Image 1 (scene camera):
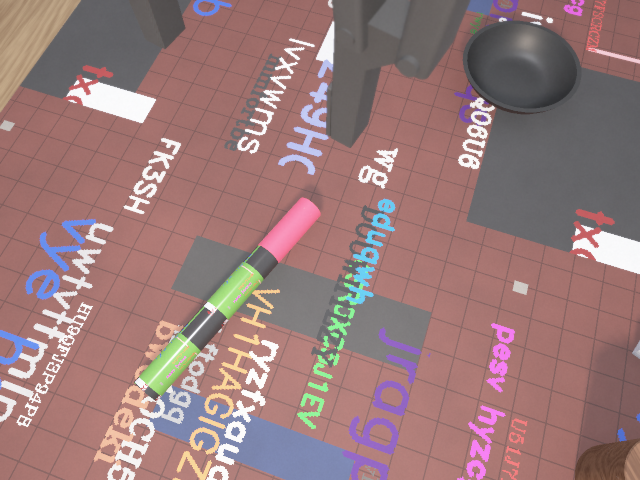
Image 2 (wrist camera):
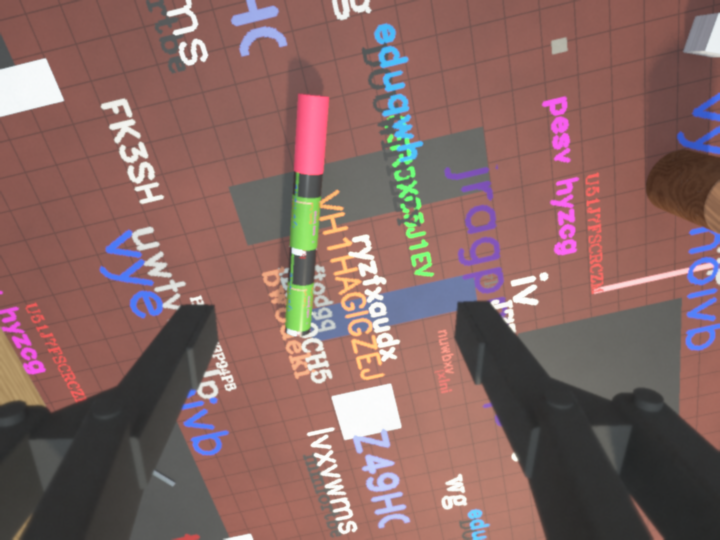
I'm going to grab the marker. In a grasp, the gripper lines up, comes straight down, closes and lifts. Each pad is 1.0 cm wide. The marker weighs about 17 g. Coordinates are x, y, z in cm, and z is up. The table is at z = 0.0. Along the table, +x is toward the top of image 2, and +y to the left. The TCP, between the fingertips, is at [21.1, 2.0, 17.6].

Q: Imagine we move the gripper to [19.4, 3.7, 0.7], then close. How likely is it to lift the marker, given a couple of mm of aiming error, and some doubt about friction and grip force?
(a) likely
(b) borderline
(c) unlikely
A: a
